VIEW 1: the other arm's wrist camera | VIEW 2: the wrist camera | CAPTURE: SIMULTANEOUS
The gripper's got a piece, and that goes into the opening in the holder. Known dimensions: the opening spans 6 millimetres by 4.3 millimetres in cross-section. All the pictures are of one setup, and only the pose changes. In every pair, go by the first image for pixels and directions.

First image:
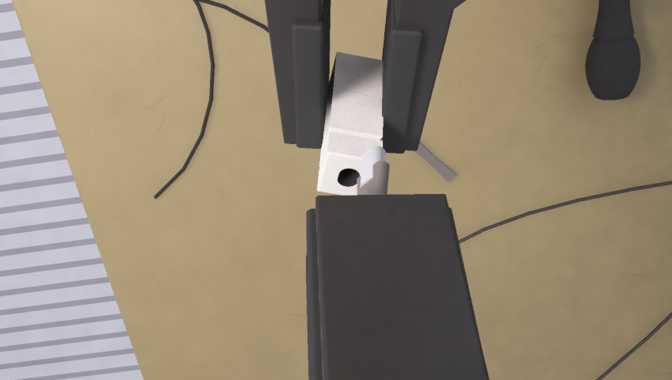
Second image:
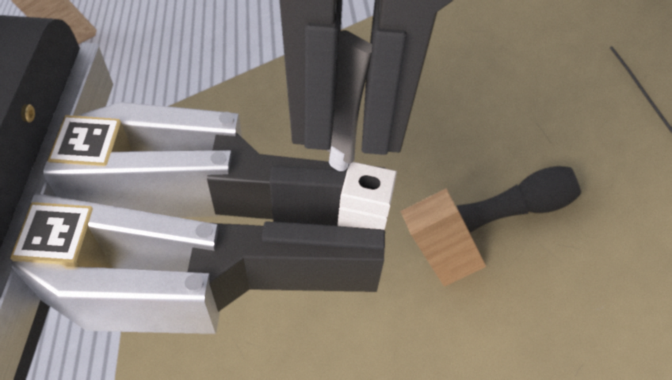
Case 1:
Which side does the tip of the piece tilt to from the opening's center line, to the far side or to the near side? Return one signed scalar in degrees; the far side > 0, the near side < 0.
-2
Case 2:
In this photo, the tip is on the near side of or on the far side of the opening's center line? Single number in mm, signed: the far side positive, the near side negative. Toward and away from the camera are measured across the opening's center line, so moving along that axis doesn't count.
-8
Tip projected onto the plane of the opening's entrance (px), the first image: (373, 151)

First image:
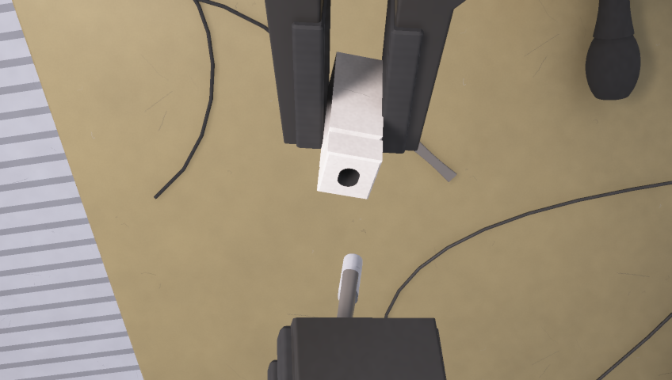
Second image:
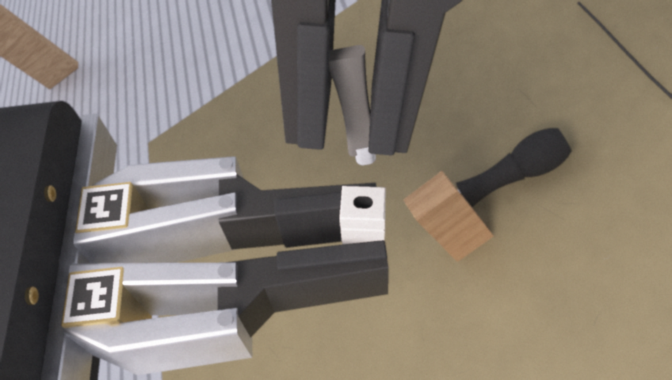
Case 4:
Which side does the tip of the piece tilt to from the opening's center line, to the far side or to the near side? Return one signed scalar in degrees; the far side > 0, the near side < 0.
5
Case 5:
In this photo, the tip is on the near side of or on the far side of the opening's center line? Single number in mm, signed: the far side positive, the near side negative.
1
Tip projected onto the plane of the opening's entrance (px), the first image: (357, 182)

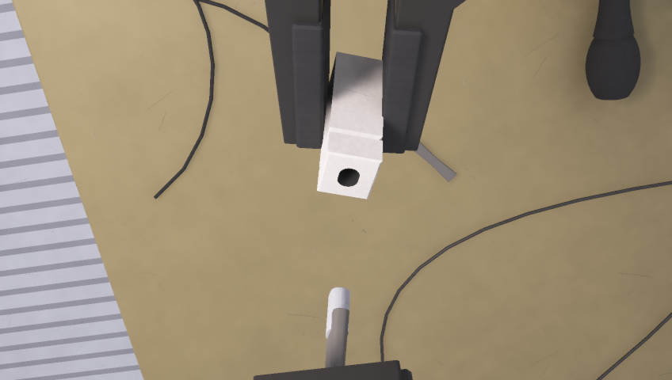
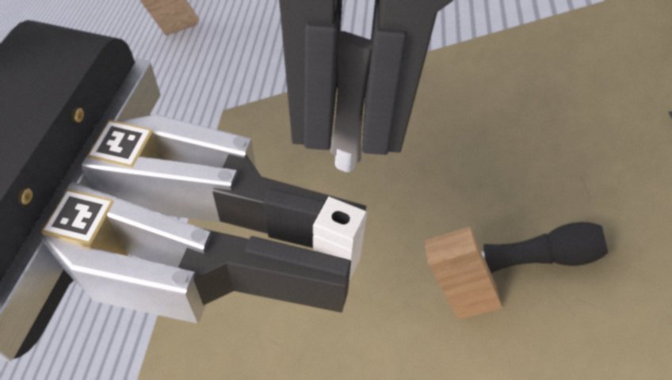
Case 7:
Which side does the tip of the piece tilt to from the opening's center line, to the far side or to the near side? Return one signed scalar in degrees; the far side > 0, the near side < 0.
0
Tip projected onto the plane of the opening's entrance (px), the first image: (346, 177)

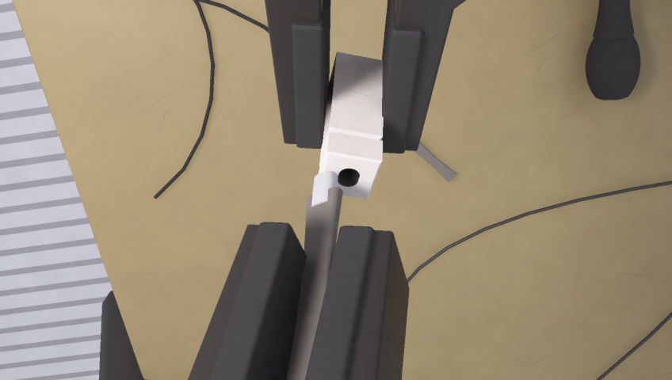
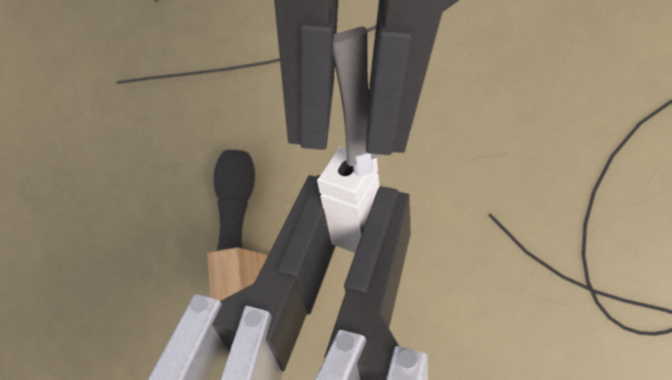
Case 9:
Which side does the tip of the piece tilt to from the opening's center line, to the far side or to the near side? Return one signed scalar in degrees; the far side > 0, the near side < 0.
0
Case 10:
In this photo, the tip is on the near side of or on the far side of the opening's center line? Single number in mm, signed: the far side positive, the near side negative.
0
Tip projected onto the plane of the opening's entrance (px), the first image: (326, 176)

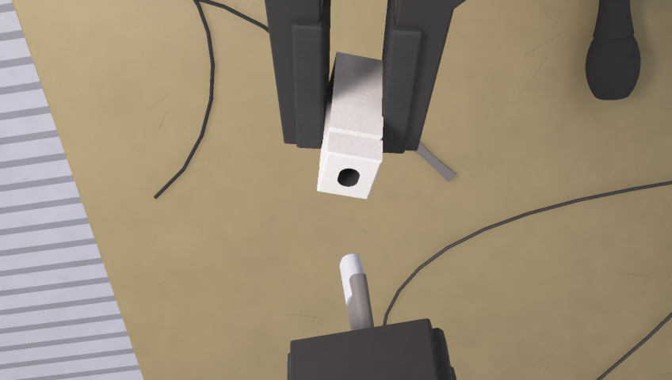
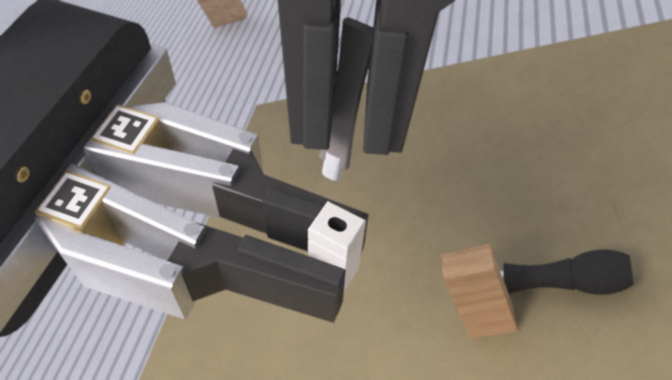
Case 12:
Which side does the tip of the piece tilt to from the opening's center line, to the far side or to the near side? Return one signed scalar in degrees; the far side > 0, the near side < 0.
-2
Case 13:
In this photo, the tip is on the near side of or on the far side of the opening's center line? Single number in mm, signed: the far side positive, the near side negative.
-3
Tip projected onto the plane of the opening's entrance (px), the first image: (355, 168)

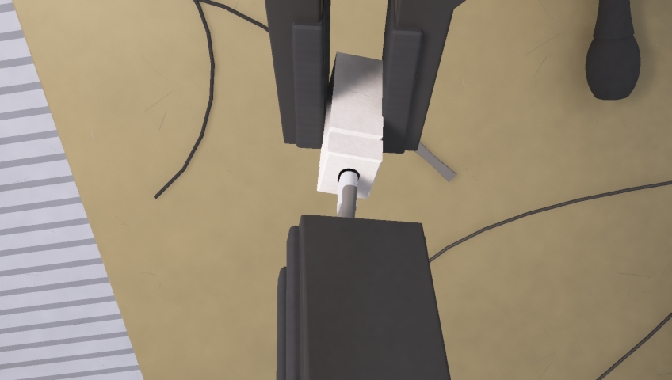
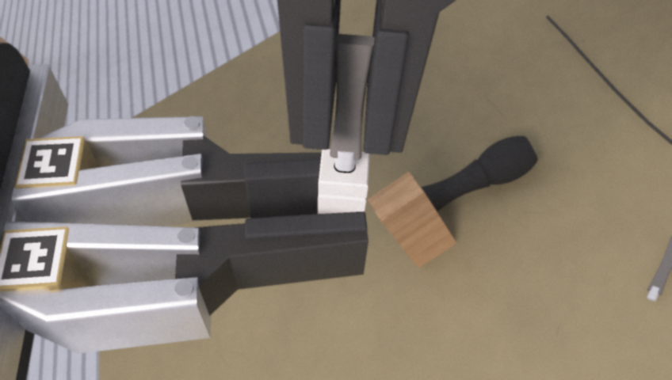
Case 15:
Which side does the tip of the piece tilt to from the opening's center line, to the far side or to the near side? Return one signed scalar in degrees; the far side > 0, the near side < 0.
0
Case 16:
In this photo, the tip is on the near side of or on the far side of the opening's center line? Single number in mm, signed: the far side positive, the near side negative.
0
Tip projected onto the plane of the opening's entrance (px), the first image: (348, 177)
